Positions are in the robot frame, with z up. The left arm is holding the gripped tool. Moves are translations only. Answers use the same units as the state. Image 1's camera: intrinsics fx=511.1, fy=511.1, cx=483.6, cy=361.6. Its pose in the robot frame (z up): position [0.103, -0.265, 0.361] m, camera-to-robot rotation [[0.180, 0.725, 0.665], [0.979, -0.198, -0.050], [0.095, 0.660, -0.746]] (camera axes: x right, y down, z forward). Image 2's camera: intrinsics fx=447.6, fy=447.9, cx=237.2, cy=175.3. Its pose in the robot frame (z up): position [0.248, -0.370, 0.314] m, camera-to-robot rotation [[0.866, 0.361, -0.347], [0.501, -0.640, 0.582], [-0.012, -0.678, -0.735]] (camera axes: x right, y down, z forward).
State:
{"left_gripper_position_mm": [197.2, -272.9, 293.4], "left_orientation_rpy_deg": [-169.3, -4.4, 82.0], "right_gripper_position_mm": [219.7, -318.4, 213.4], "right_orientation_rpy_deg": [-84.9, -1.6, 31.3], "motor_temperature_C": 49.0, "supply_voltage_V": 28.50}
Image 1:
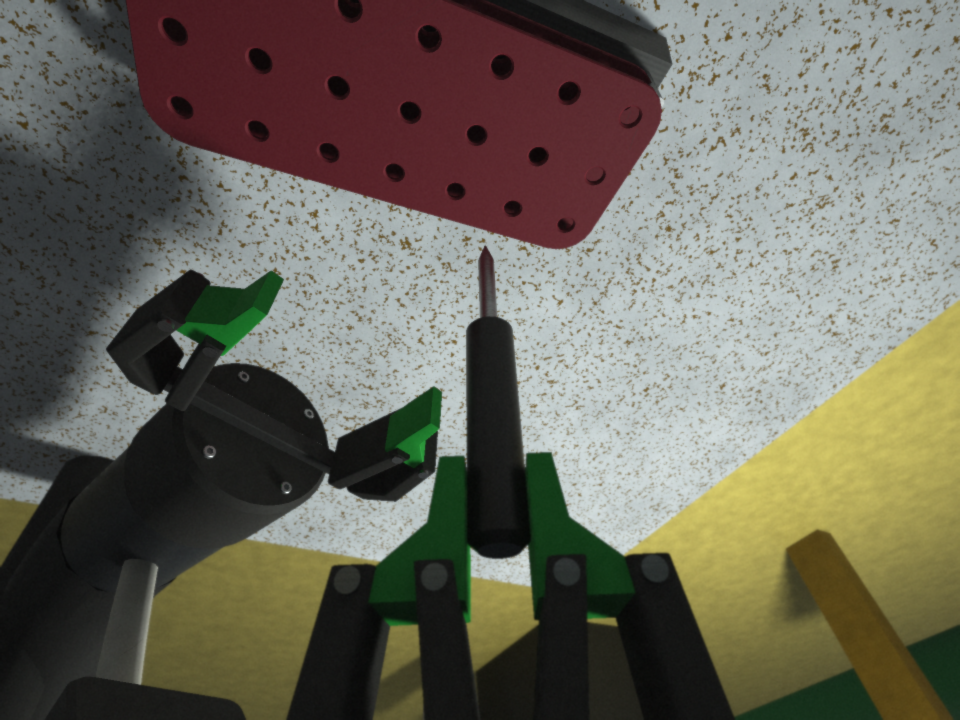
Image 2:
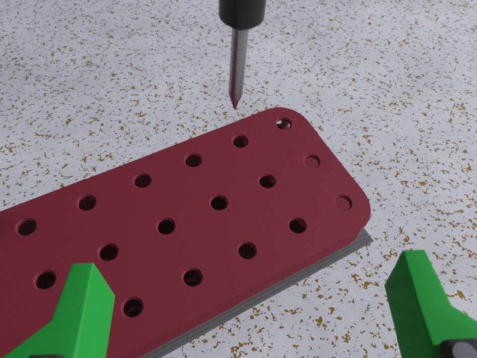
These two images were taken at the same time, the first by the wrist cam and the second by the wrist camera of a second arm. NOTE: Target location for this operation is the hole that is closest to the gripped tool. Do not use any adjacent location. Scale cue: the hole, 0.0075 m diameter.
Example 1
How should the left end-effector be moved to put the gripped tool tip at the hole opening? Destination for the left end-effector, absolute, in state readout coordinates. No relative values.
[184.3, -267.9, 229.2]

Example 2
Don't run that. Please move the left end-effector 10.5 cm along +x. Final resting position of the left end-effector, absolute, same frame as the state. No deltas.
[302.2, -272.9, 293.4]
